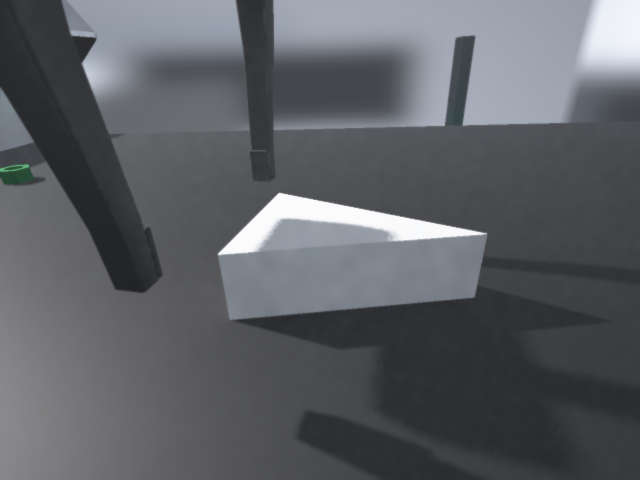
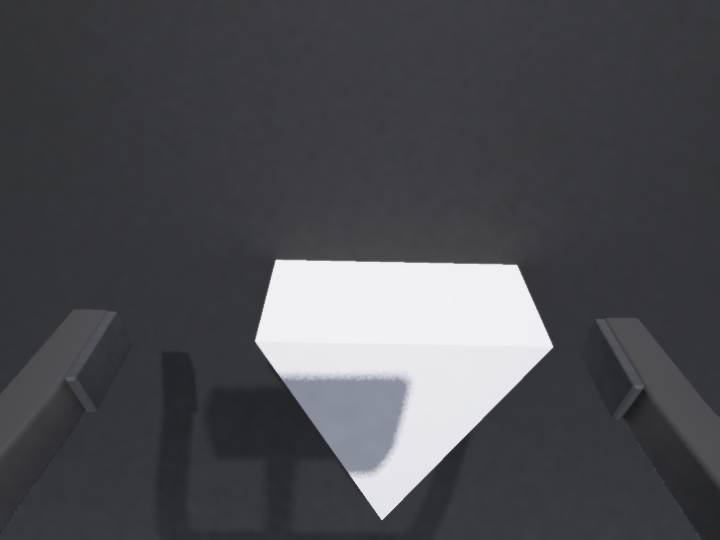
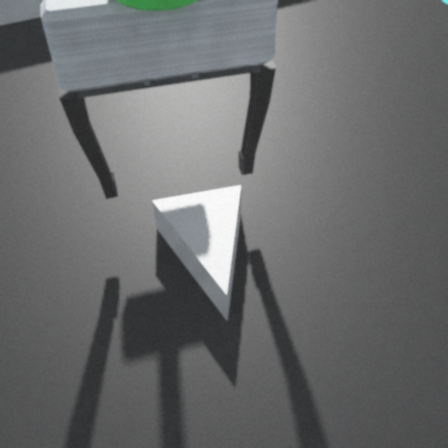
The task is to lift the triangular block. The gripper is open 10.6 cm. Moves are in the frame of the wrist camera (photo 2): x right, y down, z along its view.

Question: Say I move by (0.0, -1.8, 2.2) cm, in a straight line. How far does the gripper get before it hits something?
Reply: All the way
